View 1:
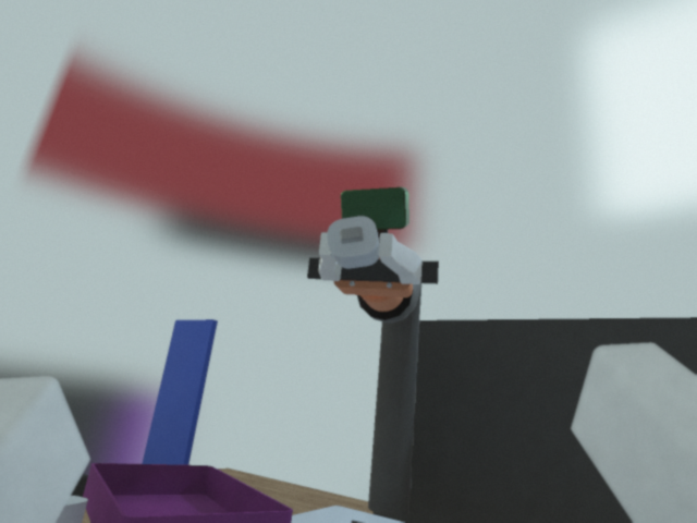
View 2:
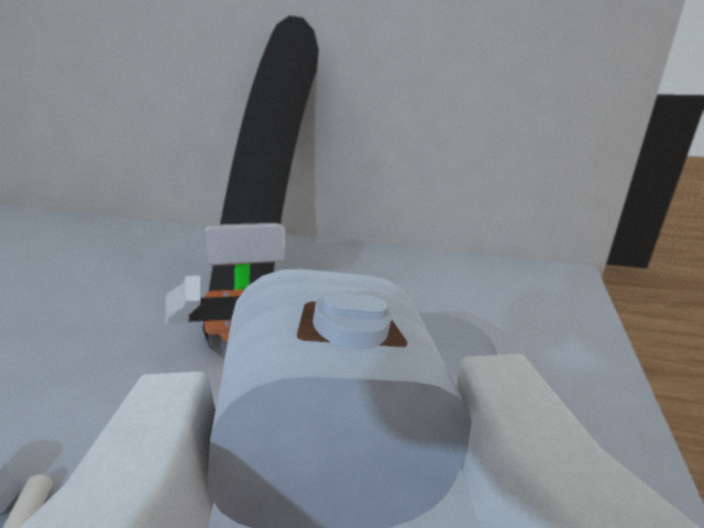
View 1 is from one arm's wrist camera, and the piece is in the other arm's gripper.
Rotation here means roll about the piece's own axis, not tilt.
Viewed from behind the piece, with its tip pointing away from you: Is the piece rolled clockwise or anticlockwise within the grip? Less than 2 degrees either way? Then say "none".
clockwise
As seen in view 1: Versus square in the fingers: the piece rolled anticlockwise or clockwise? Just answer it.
anticlockwise
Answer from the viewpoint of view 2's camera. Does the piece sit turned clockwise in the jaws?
yes
